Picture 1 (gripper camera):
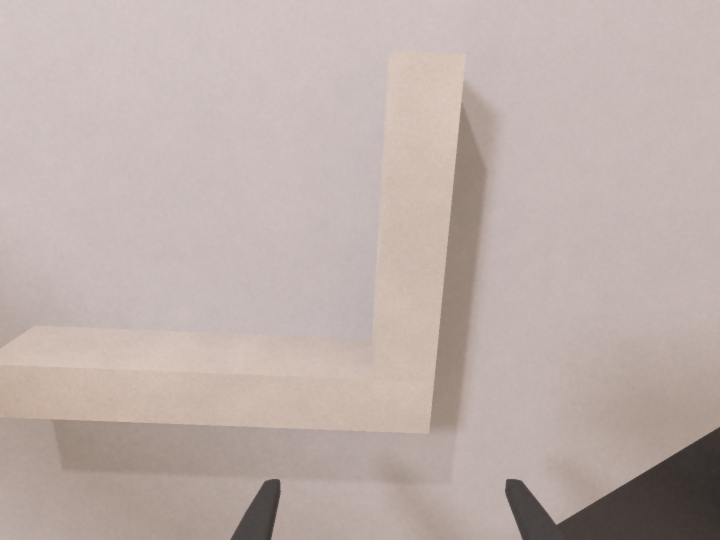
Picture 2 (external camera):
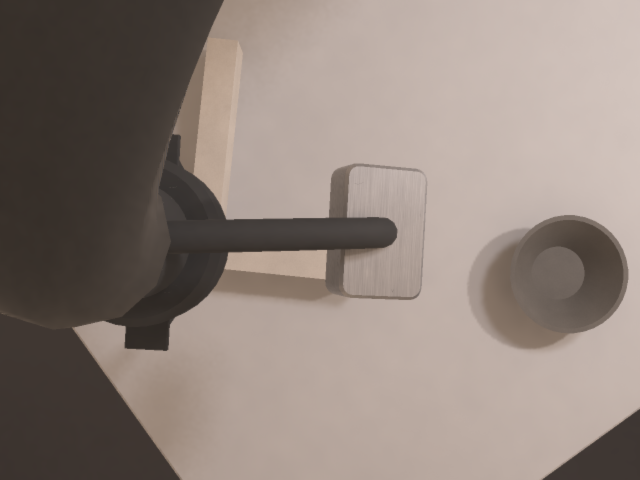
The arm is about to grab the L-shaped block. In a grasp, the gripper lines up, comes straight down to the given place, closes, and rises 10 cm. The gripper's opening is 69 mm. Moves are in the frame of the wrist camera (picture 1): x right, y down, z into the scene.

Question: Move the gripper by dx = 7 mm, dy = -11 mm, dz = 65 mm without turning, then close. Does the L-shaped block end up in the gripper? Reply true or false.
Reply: false
